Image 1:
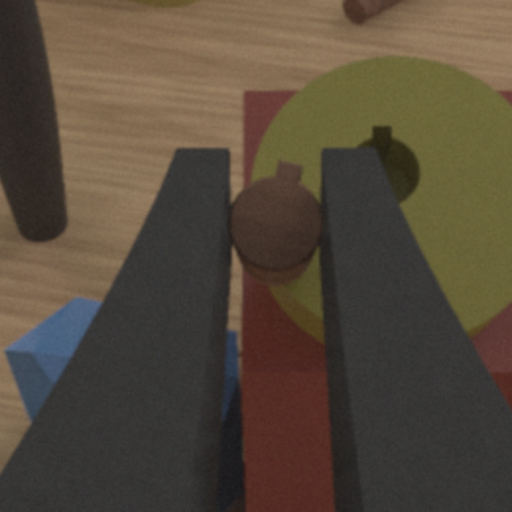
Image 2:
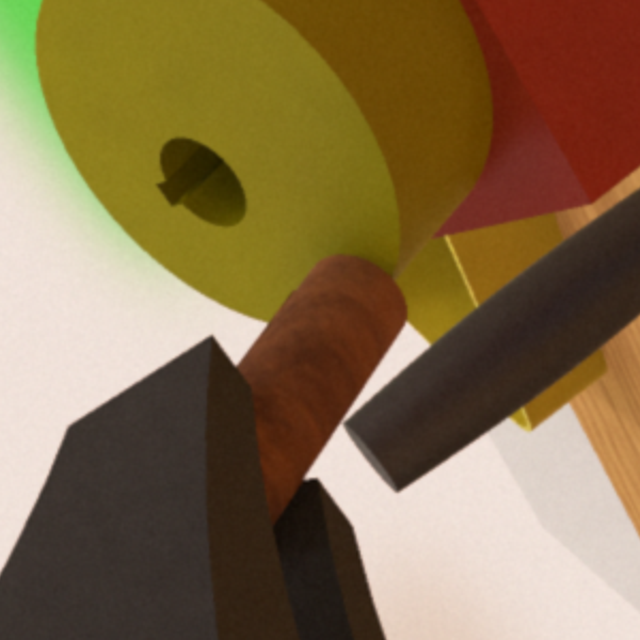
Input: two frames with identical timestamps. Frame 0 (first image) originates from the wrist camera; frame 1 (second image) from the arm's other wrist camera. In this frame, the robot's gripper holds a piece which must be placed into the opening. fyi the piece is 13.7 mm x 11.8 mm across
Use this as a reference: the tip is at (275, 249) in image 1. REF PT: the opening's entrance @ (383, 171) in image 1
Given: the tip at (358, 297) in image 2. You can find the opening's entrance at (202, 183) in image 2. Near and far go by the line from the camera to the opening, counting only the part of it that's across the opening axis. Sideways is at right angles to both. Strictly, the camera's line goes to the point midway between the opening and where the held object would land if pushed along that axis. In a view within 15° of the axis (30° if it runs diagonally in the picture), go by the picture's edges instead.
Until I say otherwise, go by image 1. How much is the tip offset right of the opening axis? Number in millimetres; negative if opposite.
-14.9
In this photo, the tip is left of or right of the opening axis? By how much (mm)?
left, 14.9 mm
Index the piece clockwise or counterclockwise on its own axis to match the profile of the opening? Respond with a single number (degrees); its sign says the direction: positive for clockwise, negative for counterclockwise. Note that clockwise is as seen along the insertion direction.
-14
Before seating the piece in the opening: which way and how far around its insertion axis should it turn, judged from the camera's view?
counterclockwise 14°
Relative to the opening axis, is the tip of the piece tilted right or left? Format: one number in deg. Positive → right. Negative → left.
-2
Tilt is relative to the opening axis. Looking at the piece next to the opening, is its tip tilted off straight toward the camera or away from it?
Its tip is tilted off away from the camera.
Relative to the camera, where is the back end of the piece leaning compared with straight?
Toward the camera
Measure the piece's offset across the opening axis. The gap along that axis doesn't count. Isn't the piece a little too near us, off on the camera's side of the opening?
Yes
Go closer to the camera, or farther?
Farther.
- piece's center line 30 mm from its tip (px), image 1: (275, 229)
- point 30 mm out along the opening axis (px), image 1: (405, 98)
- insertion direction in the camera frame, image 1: [0.00, 0.28, 0.96]
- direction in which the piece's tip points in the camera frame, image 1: [0.00, 0.12, 0.99]
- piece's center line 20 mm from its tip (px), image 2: (275, 416)
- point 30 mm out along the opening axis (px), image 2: (30, 357)
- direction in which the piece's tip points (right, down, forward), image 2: [0.48, -0.68, 0.56]
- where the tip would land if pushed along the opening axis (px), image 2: (364, 290)
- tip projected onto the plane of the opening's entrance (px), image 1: (275, 250)
